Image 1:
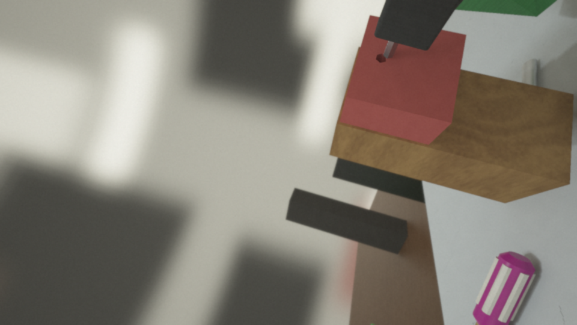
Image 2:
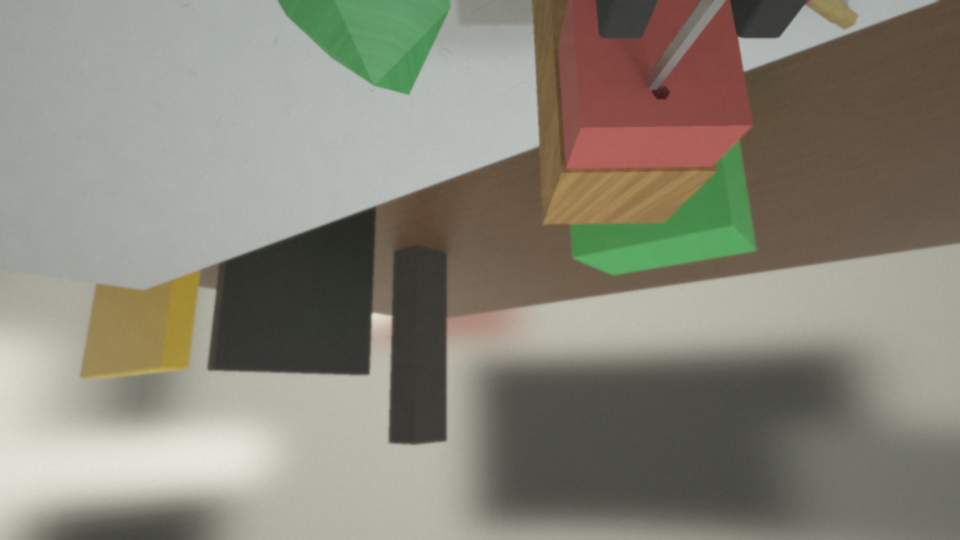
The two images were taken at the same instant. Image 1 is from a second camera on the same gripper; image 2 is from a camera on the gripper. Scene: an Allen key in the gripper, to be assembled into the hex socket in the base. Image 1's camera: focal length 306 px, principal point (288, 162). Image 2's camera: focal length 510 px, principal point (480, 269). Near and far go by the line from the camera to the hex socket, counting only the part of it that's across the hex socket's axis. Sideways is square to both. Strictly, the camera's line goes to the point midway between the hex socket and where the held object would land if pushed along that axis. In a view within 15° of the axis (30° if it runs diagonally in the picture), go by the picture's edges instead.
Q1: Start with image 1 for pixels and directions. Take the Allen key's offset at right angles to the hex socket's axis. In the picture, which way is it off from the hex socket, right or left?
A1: right

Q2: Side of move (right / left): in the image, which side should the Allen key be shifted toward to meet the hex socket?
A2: Left

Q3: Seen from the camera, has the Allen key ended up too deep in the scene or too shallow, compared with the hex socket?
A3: Too deep

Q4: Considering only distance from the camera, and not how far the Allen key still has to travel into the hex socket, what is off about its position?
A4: It is too far from the camera

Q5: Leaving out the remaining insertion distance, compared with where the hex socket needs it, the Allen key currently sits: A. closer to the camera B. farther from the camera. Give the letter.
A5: B

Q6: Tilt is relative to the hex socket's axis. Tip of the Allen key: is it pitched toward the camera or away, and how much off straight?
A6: Away, 6.6°
